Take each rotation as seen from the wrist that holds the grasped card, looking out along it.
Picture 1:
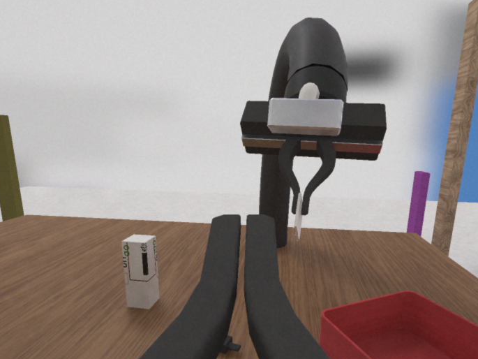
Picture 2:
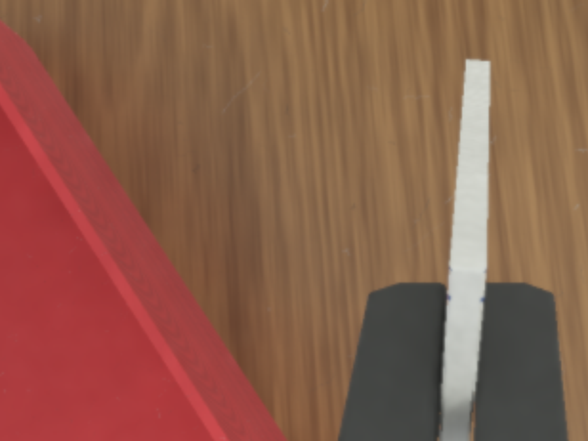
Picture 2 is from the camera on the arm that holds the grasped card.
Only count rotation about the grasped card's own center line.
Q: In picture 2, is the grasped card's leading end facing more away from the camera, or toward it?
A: away
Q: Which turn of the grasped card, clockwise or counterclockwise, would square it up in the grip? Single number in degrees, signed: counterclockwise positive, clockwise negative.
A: 5
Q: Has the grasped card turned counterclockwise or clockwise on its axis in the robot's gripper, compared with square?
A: clockwise
